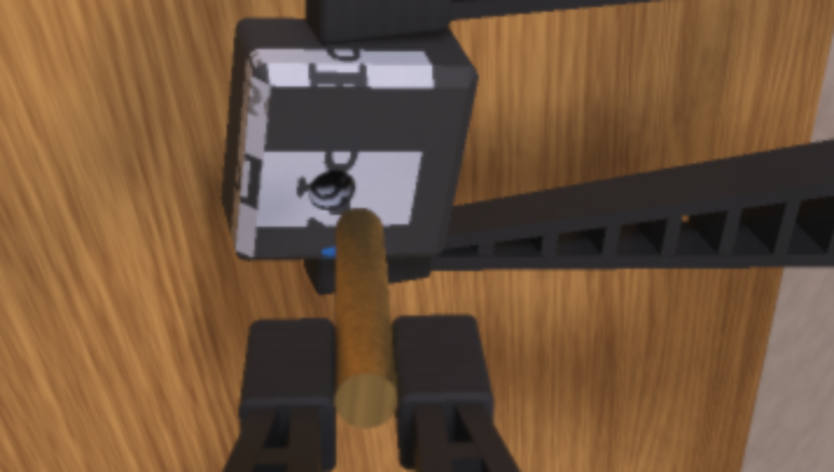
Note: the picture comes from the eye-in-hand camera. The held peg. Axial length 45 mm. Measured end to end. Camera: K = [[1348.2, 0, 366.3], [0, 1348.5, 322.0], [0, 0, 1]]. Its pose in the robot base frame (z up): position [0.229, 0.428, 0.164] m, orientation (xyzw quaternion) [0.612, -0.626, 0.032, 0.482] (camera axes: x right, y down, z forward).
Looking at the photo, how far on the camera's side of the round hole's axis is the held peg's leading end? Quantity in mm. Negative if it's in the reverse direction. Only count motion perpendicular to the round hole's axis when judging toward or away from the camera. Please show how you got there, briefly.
Tip at [359, 229], round hole at [332, 191]
Gap along the axis ≈ 16.1 mm
Pushed straight in, it lands at [332, 164]
Its miss has a component of 24.9 px nearer to the camera
Scale that way ≈ 6.1 px/mm
Offset = 24.9 / 6.1 = 4.1 mm
Answer: 4.1
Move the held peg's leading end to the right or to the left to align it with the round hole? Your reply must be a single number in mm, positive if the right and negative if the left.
-1.4
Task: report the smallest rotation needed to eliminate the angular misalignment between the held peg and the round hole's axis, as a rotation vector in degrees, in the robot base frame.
[14, -9, 4]
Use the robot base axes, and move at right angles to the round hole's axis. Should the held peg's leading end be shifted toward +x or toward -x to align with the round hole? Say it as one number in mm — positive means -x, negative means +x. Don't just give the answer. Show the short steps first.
Move to the right ≈ -1.4 mm, along [0.51, -0.76, 0.40]
Move further from the camera ≈ 4.1 mm, along [-0.86, -0.45, 0.23]
x: -1.4 × 0.51 + 4.1 × -0.86 = -4.2 mm
Answer: 4.2
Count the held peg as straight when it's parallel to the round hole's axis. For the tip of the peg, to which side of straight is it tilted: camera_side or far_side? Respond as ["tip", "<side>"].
["tip", "far_side"]
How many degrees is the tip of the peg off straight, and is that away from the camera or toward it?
16°, away from the camera
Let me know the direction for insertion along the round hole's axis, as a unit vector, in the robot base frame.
[0.00, -0.46, -0.89]
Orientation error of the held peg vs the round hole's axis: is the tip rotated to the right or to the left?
right
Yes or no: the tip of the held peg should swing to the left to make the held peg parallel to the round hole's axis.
yes
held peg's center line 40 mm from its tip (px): [365, 378]
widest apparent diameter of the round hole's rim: 48 px
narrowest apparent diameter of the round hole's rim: 39 px
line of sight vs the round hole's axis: 34°
